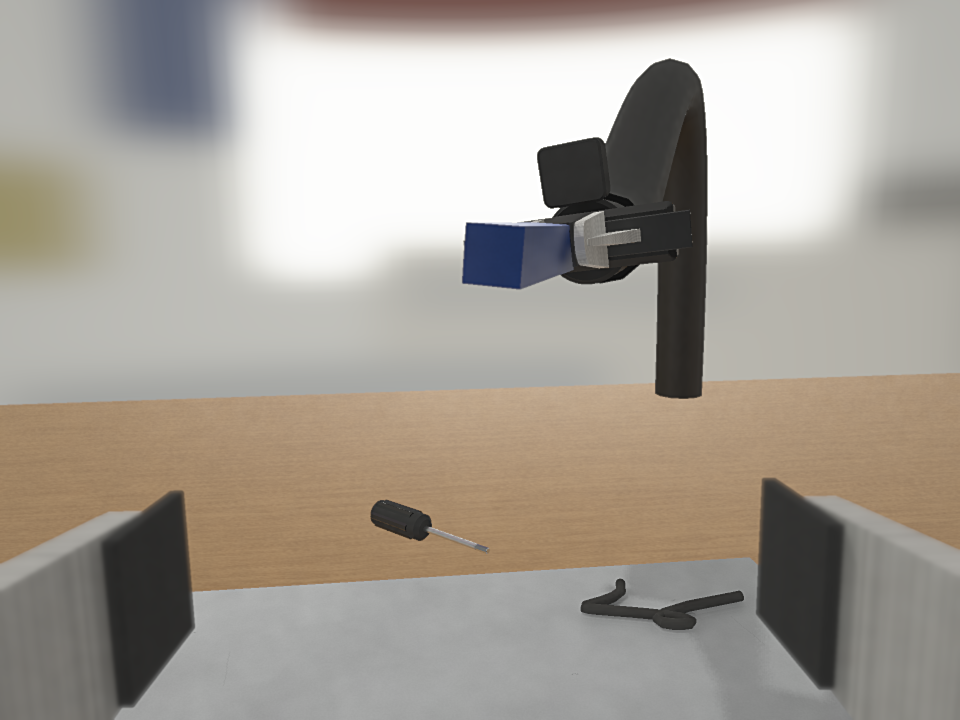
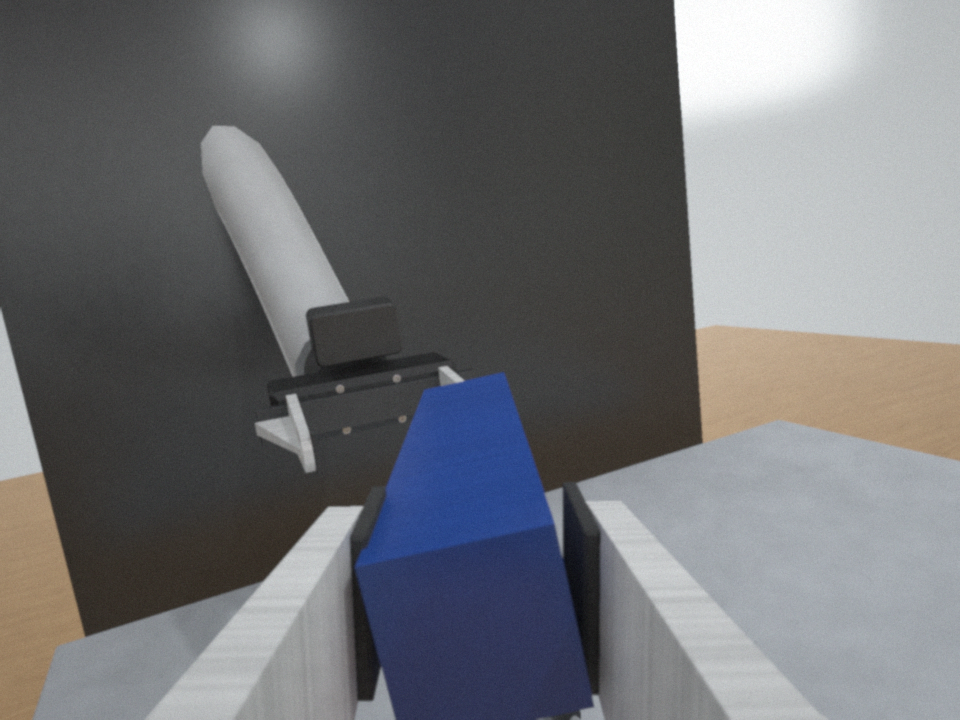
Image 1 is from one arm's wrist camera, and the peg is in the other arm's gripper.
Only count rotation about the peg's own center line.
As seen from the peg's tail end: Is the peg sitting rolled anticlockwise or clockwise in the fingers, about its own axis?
Anticlockwise

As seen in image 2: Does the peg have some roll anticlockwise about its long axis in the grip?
Yes

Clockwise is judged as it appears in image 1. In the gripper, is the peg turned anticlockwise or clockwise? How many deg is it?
Clockwise, 12 degrees

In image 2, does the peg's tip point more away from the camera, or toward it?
Away

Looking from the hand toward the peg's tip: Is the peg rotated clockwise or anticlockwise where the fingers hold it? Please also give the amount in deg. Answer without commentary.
Anticlockwise, 12 degrees
